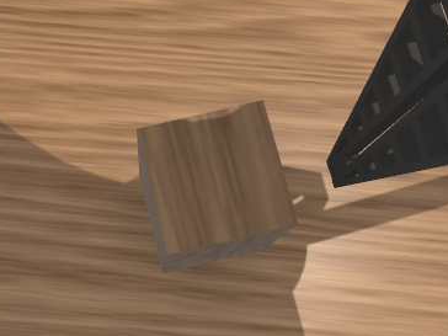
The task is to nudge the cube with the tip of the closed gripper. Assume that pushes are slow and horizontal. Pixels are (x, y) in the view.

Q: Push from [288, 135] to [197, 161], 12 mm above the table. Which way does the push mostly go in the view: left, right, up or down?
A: left

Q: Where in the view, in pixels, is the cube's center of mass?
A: [207, 196]

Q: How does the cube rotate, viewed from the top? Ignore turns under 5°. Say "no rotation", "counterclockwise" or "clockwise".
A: counterclockwise
